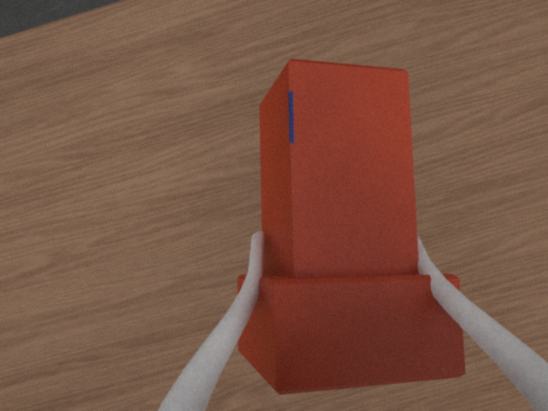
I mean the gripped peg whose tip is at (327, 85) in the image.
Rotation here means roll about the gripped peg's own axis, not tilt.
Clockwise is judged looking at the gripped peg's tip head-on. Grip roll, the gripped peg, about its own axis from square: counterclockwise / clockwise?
Counterclockwise

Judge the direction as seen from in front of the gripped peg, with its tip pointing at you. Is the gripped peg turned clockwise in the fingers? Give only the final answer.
No

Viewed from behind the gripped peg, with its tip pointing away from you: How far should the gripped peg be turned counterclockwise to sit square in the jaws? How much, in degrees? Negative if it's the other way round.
18

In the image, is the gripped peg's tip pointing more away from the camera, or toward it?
Away

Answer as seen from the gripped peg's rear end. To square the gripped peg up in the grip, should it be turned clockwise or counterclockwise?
Counterclockwise
